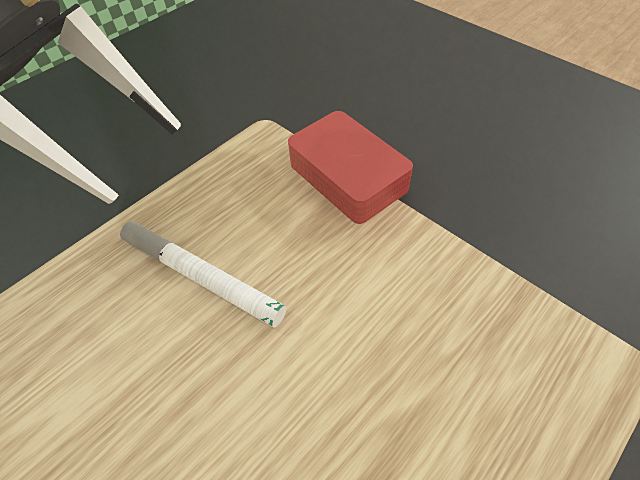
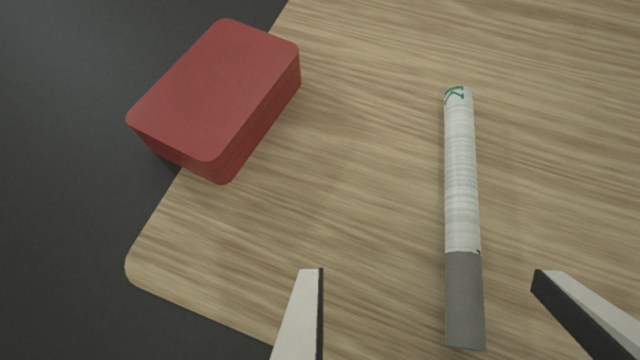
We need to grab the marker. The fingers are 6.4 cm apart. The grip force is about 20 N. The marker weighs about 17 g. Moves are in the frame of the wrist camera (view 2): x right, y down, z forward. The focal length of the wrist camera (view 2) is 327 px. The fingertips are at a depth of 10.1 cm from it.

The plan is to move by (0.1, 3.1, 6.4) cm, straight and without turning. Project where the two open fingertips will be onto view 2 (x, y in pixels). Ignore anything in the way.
(324, 302) and (451, 303)

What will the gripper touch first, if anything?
The marker

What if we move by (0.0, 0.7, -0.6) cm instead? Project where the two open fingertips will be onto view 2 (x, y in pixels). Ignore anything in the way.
(323, 306) and (543, 307)

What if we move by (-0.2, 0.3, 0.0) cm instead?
(318, 286) and (526, 288)

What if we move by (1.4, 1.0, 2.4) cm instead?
(358, 284) and (526, 285)

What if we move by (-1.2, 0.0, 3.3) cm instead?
(294, 254) and (450, 254)
